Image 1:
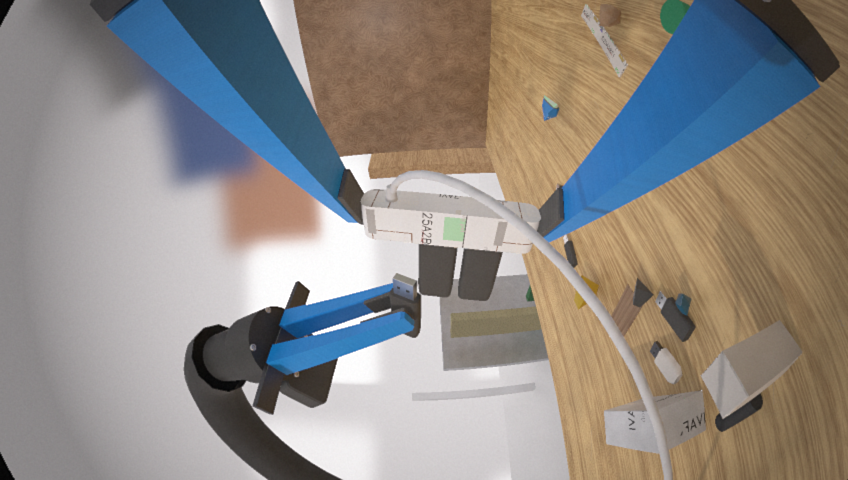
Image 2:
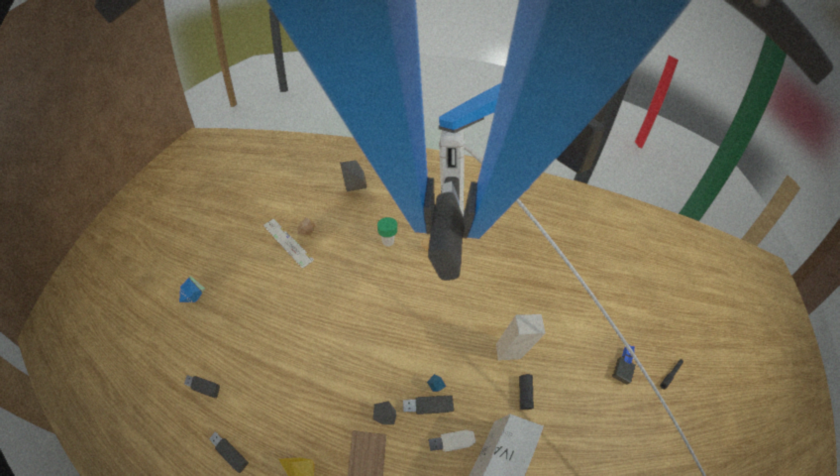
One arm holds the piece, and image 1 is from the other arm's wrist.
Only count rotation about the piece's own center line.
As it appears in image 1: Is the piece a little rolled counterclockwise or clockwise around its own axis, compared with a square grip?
clockwise
